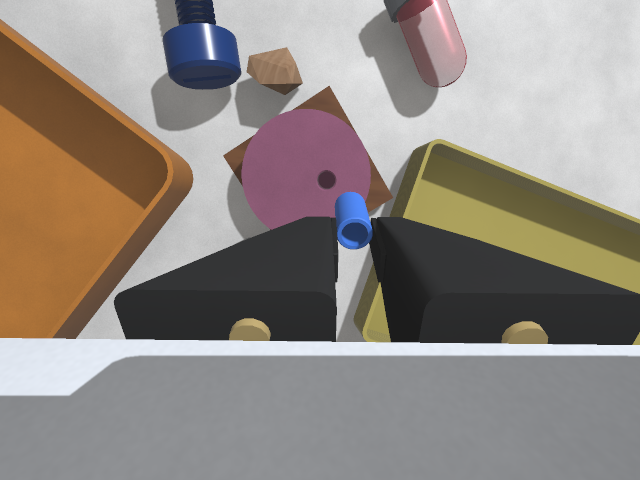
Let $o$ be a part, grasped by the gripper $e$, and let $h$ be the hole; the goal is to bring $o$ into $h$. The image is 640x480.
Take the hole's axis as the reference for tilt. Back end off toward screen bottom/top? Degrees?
Toward screen bottom, 17°
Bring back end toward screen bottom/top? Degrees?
Toward screen top, 17°
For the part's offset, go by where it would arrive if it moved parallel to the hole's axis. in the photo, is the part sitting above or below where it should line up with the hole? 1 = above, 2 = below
2
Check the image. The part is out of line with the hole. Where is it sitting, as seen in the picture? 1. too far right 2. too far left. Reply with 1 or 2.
1
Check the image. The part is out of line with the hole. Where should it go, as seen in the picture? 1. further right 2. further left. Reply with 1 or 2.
2
